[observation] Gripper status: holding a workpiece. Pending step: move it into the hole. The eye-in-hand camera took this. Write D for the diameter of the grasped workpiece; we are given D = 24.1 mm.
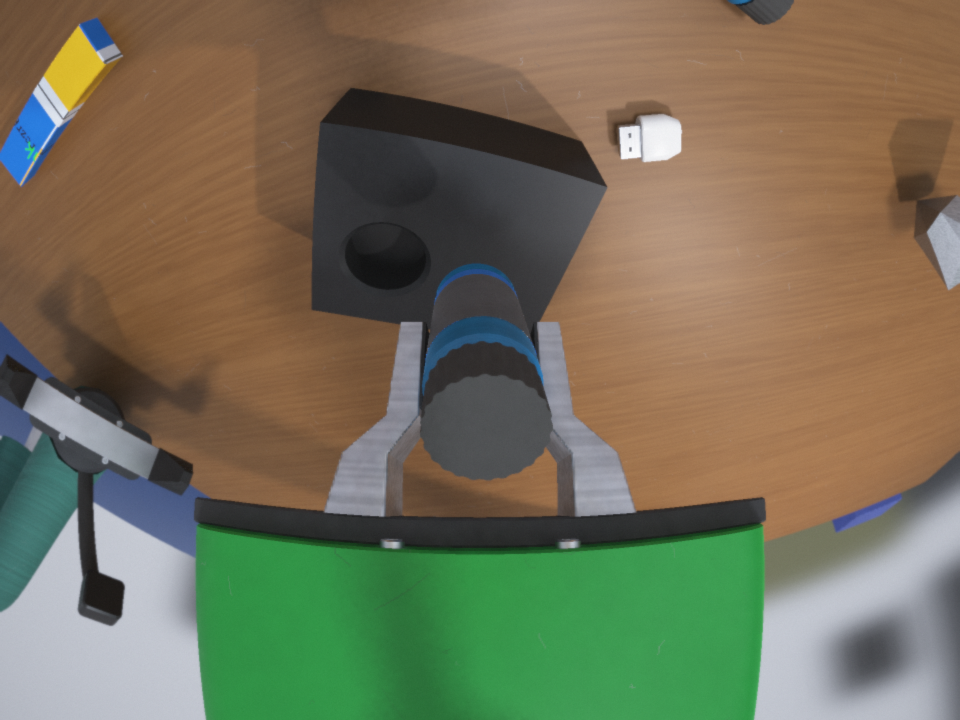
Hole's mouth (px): (384, 261)
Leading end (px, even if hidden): (475, 300)
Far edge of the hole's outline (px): (383, 292)
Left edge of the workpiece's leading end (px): (442, 296)
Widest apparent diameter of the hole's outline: 82 px
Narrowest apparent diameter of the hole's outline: 65 px
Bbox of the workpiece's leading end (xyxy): [442, 268, 509, 330]
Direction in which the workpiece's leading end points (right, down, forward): [-0.04, -0.47, 0.88]
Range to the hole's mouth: 16.5 cm
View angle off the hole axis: 38°
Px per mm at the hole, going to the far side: 2.1
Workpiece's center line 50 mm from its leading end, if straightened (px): (478, 450)
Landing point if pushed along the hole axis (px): (474, 241)
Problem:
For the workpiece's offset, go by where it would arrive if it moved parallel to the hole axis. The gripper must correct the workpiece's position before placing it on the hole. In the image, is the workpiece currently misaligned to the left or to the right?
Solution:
To the right
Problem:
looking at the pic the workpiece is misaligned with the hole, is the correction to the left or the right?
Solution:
to the left
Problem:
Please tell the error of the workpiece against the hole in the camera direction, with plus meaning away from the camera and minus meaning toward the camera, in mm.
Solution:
-13.6 mm
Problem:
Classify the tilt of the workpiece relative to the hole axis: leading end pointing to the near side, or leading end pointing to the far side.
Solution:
Far side
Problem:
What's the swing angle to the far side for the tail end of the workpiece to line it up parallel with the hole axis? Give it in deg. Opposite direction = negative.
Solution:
21
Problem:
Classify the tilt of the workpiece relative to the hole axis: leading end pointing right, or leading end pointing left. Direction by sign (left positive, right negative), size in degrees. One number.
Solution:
-2
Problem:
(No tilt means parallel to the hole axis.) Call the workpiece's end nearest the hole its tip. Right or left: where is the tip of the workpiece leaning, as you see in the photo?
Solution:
right
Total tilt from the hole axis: 22°
